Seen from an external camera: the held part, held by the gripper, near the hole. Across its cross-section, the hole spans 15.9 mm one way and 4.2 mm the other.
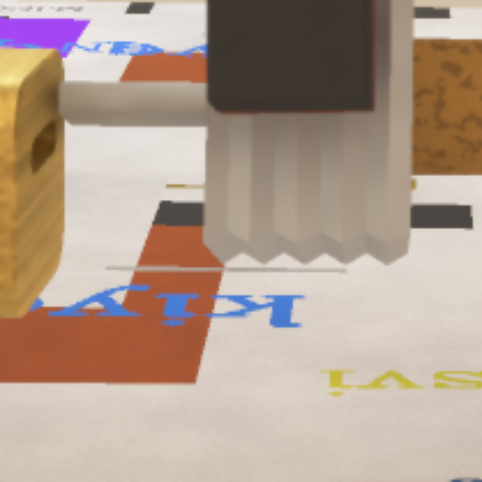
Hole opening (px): (44, 145)
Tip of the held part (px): (65, 103)
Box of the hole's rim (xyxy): [31, 117, 56, 174]
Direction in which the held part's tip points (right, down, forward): [-1.00, -0.02, -0.07]
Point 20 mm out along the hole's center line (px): (221, 149)
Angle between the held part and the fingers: 91°
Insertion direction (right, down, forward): [-1.00, -0.03, -0.01]
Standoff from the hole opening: 0.6 mm
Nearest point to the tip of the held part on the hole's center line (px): (49, 145)
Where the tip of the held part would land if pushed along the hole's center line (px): (60, 103)
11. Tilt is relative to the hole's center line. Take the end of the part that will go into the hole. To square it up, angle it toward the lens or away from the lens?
Away from the lens
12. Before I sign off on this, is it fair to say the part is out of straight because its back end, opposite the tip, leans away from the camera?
Yes
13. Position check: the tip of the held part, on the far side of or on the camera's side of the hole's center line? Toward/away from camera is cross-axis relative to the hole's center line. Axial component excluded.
Far side
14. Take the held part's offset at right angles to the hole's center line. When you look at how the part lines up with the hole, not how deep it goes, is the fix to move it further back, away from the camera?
No
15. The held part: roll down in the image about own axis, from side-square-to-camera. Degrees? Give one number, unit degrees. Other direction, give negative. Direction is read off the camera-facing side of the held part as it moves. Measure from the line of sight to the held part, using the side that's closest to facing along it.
-7
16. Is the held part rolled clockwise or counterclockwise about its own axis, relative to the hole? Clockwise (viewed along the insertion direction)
Clockwise
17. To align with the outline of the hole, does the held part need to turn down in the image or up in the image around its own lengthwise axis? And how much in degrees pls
Down, 18°
